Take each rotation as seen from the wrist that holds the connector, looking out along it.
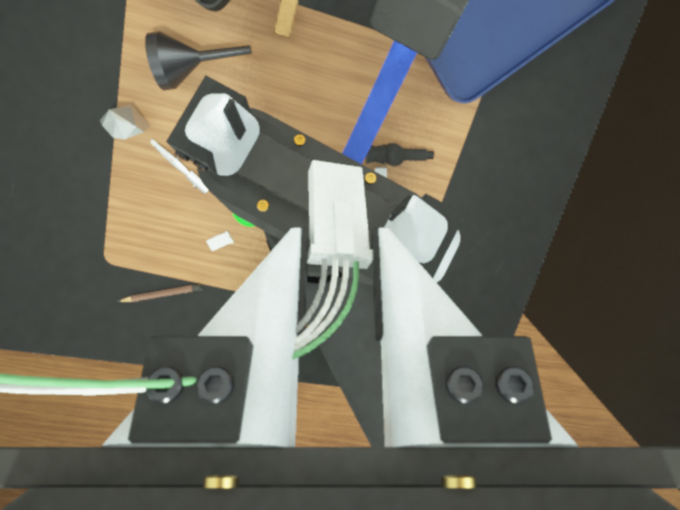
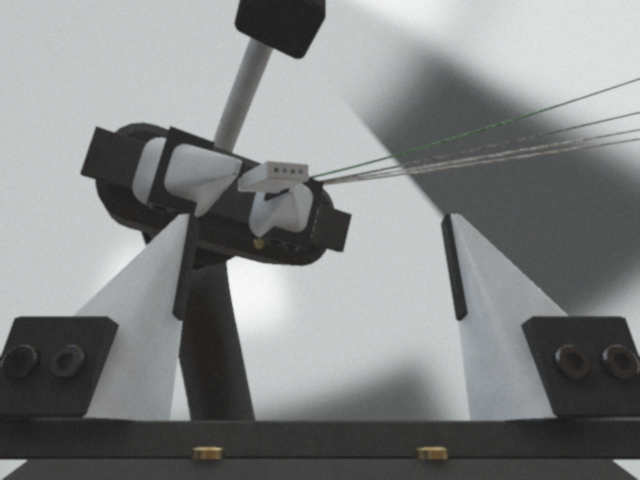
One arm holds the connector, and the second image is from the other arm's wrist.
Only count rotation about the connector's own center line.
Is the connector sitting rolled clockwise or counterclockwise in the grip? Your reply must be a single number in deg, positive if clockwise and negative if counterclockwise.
16

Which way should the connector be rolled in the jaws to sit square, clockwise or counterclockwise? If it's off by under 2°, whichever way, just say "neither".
Counterclockwise
